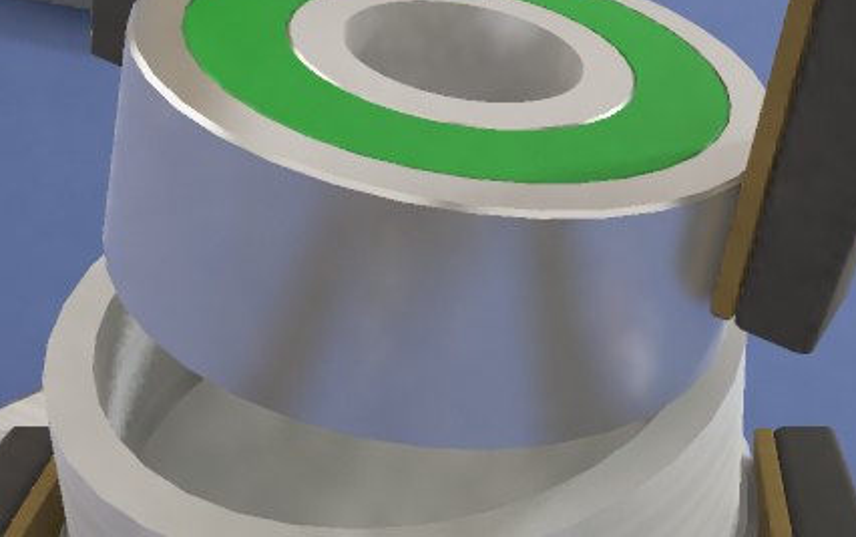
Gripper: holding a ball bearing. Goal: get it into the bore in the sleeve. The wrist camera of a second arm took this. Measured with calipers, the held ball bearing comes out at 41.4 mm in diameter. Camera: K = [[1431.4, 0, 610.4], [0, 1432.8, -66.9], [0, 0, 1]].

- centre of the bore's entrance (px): (405, 303)
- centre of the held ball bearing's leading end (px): (427, 246)
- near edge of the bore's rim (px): (415, 524)
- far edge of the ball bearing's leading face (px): (414, 110)
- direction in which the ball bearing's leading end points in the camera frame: [-0.20, 0.94, 0.29]
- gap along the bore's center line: 6 mm
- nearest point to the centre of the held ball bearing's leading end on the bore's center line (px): (400, 229)
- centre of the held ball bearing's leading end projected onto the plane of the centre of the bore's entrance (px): (431, 320)
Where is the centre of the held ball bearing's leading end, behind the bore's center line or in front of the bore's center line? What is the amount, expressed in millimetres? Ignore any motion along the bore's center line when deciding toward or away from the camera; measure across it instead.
in front, 2 mm
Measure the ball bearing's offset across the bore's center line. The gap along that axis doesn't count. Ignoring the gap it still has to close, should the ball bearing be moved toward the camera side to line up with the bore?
No
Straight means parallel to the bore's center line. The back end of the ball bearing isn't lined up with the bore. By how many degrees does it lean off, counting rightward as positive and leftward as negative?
+12°
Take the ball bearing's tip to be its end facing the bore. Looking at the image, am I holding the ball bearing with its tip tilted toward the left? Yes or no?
Yes
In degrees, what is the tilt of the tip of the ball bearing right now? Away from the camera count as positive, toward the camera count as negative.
-3°
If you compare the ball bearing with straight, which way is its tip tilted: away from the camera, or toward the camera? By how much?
Toward the camera, 3 degrees
